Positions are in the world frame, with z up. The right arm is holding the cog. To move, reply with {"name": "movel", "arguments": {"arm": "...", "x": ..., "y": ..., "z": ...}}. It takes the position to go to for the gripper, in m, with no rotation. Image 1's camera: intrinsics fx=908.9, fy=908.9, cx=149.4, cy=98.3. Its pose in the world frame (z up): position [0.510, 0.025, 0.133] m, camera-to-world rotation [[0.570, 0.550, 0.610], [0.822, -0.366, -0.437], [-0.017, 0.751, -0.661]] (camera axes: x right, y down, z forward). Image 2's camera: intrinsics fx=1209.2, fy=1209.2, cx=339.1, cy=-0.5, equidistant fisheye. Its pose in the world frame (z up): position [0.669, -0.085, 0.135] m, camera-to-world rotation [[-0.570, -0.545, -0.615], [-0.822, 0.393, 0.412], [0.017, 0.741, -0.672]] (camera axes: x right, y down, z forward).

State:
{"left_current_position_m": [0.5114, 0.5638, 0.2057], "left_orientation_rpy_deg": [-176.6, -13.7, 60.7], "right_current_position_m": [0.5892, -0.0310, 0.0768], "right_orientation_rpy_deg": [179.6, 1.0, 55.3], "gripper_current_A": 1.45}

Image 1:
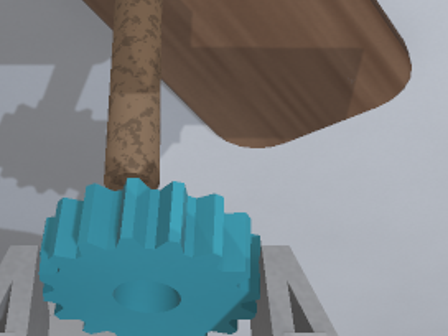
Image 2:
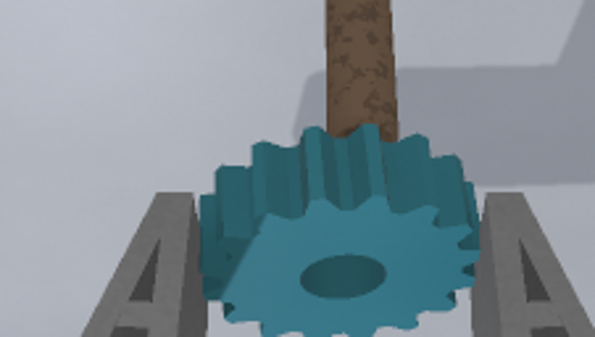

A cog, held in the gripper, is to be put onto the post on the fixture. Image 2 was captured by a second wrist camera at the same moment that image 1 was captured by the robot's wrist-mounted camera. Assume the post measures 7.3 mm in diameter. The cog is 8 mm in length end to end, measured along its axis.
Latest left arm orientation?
[-176.6, -13.7, 60.7]
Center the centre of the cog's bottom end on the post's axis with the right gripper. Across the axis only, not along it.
{"name": "movel", "arguments": {"arm": "right", "x": 0.5875, "y": -0.0332, "z": 0.0768}}
